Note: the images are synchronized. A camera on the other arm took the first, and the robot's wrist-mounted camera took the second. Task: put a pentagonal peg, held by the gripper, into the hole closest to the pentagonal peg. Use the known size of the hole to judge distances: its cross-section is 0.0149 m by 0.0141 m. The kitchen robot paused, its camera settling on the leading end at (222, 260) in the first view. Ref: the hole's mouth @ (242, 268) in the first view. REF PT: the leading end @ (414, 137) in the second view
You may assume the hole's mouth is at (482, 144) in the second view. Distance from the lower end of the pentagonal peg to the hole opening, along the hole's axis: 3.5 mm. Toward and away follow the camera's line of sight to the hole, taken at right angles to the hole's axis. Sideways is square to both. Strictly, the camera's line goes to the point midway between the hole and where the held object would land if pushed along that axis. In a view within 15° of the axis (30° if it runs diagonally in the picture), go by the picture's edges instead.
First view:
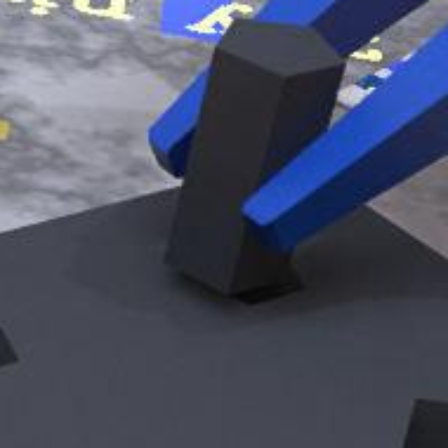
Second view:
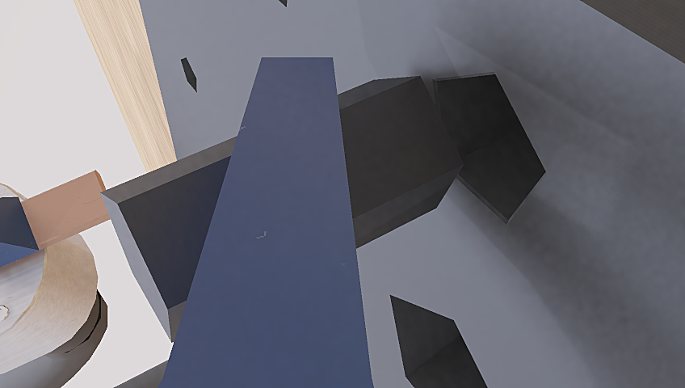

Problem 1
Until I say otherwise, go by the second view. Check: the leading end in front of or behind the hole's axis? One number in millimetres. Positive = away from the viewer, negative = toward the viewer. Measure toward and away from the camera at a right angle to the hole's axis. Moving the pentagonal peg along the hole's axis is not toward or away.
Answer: 4.7

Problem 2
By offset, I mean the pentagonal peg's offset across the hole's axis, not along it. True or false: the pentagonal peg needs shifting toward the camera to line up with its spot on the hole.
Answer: True

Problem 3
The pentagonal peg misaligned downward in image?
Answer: No
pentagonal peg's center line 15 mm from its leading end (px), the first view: (251, 150)
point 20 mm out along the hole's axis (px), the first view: (281, 123)
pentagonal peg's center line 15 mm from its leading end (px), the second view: (278, 200)
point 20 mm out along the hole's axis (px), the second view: (294, 235)
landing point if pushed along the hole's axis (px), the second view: (443, 124)
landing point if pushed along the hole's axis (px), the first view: (216, 285)

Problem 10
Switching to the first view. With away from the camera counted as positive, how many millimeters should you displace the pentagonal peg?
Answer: 5.2 mm

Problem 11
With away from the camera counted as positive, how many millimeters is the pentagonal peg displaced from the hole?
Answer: -5.2 mm

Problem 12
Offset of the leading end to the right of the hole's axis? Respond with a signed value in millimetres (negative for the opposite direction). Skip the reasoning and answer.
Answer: -2.5

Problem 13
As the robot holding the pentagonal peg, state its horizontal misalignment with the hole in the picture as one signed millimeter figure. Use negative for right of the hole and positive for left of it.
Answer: +2.5 mm
